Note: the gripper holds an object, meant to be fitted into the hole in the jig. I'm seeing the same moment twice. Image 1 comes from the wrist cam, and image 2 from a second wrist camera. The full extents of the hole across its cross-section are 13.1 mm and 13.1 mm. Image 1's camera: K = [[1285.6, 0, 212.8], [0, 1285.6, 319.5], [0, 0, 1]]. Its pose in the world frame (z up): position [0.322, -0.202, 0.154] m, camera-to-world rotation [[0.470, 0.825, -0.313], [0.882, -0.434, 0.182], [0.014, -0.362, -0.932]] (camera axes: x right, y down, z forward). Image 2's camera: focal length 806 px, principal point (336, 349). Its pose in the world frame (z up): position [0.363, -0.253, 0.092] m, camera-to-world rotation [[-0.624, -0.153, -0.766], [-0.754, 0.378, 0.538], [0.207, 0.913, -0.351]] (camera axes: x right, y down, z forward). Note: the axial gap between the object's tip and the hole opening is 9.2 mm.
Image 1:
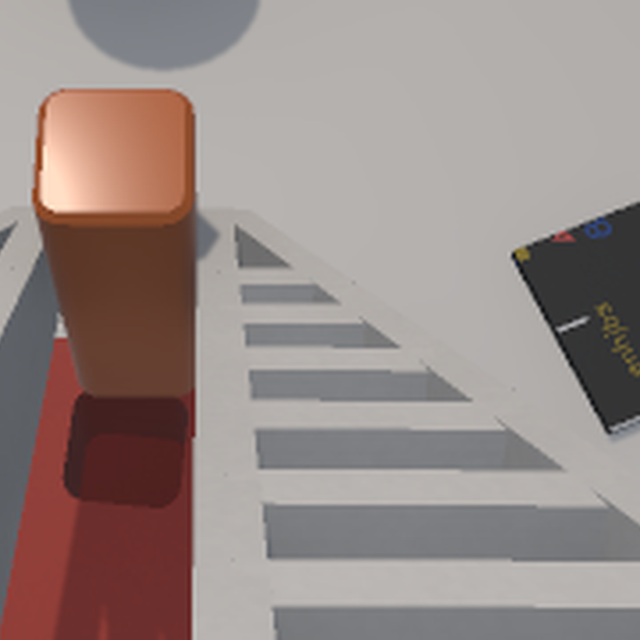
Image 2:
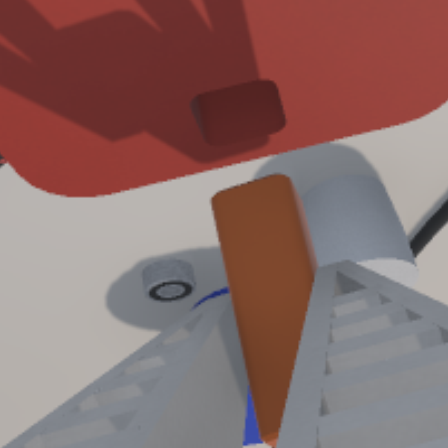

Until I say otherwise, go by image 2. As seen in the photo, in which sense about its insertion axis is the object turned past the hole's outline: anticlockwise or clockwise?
anticlockwise
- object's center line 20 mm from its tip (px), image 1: (128, 258)
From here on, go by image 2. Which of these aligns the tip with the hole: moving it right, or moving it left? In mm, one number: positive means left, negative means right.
0.0
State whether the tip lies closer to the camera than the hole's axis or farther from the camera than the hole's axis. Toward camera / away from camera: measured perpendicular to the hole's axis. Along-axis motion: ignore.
farther
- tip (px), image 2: (257, 198)
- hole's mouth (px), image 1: (126, 447)
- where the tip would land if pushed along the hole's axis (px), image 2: (247, 149)
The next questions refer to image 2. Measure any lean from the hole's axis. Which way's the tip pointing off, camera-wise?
Toward the camera.
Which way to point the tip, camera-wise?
Away from the camera.
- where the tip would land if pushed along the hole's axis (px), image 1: (142, 371)
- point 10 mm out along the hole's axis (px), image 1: (121, 421)
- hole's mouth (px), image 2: (239, 114)
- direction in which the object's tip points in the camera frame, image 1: [0.00, 0.41, 0.91]
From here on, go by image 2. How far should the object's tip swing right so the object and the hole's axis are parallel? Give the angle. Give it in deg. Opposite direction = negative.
1
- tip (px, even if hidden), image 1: (139, 343)
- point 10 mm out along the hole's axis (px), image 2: (251, 170)
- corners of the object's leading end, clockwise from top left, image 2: (211, 193), (282, 170), (299, 203), (233, 224)
